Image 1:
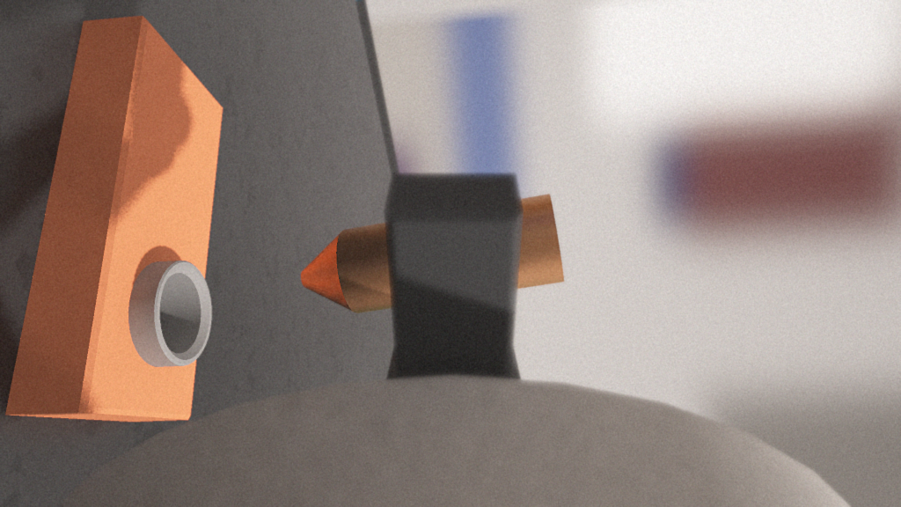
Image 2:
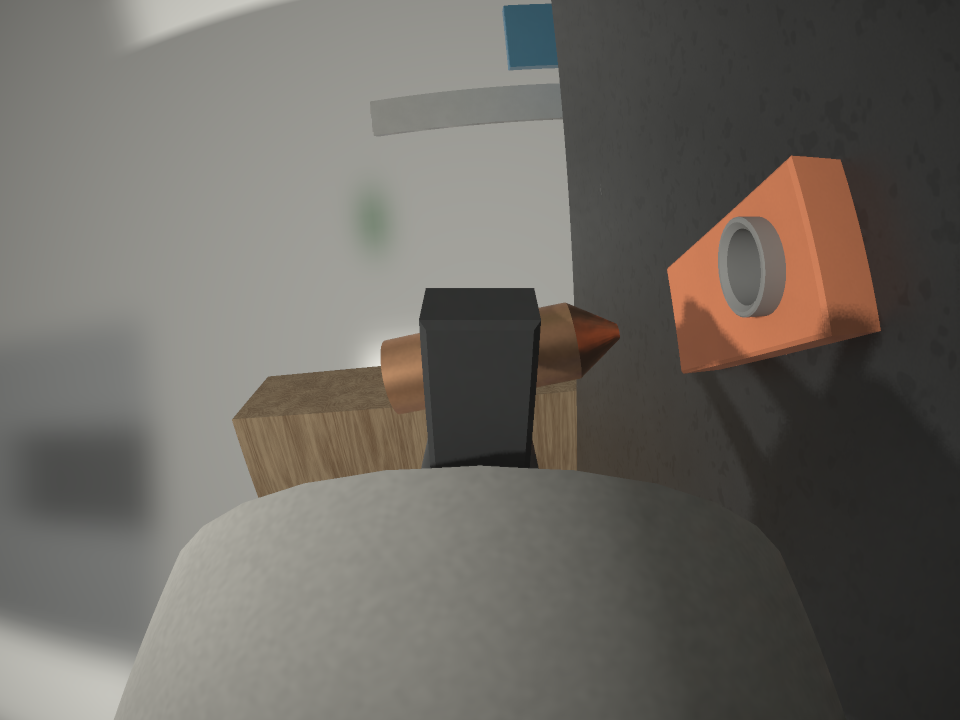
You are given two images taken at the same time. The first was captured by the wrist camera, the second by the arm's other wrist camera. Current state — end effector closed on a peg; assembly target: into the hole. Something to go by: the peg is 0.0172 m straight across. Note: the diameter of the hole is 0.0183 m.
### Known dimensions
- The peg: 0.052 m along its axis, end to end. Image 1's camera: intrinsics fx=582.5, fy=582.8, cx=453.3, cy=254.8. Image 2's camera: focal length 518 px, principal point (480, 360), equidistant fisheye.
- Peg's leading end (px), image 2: (617, 331)
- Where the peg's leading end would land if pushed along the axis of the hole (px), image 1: (157, 287)
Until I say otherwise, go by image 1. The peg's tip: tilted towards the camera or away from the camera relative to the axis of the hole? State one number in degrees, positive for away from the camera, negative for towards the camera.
5
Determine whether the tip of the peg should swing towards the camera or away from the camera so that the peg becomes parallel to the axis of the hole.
Towards
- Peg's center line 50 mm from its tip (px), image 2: (399, 375)
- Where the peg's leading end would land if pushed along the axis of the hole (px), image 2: (742, 320)
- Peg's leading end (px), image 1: (304, 279)
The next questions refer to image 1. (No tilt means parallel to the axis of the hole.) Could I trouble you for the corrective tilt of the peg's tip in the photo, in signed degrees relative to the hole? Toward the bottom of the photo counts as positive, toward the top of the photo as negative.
-6°
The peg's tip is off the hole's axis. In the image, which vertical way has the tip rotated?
Down
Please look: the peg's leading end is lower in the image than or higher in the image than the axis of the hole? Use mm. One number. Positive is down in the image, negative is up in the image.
-5.9
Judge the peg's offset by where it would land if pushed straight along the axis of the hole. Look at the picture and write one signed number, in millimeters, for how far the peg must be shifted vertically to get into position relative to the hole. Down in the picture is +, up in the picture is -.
+5.9 mm
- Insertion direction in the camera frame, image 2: [1.00, -0.09, -0.02]
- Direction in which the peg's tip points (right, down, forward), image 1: [-0.98, 0.16, 0.15]
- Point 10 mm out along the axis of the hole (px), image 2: (701, 269)
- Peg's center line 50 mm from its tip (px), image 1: (548, 239)
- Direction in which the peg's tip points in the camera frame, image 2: [0.98, -0.20, -0.09]
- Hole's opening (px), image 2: (738, 267)
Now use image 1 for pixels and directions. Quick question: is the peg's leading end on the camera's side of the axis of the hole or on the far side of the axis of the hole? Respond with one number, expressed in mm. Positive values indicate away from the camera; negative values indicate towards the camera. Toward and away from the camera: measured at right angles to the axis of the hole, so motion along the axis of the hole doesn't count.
-11.2
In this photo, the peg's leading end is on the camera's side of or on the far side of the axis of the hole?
Camera's side
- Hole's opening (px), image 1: (186, 312)
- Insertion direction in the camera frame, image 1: [-1.00, 0.06, 0.08]
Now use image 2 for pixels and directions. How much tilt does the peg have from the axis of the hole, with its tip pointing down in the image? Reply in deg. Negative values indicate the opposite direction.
-7
